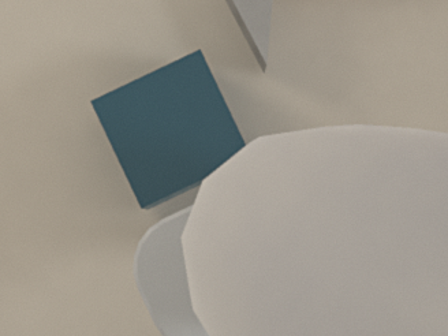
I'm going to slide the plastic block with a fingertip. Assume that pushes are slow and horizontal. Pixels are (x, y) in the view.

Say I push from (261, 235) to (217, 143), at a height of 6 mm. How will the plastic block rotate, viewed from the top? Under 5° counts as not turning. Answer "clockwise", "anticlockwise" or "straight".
anticlockwise
